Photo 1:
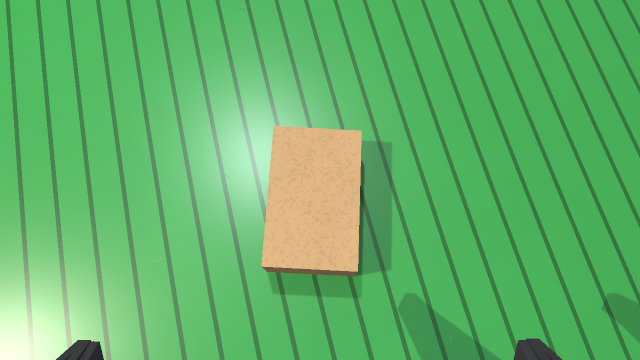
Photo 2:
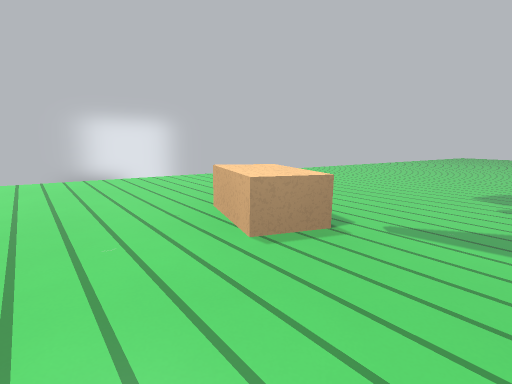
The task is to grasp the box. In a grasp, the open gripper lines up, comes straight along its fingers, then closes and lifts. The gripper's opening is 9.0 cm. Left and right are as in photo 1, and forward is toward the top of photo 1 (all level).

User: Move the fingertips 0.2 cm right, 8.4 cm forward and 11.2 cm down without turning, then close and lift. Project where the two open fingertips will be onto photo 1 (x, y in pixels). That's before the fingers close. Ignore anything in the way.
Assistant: (226, 160) and (402, 160)

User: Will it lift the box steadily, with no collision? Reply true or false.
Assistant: true

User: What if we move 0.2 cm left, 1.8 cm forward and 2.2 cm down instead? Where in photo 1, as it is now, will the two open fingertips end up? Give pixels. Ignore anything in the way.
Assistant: (140, 278) and (466, 278)

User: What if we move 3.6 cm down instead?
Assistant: (157, 344) and (461, 343)
